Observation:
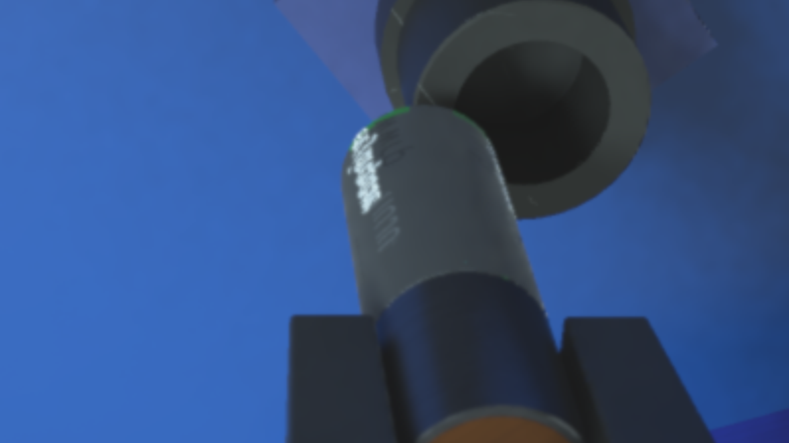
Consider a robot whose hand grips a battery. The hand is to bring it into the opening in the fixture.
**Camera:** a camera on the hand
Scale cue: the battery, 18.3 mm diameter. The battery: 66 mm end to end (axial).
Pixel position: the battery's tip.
(418, 175)

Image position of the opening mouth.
(531, 114)

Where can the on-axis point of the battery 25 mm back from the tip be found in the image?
(442, 277)

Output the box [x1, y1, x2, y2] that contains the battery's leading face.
[340, 103, 496, 244]

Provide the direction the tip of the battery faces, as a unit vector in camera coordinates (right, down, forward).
[0.00, -0.52, 0.86]

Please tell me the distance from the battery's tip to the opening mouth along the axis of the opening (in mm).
7.4

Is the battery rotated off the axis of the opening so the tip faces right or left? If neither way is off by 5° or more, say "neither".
neither

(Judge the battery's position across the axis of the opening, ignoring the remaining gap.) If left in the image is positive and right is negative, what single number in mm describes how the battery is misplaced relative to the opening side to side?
+14.8 mm

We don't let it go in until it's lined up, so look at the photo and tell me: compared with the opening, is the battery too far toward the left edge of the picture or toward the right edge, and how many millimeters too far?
Toward the left edge, 14.8 mm

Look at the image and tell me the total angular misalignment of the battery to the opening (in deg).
0
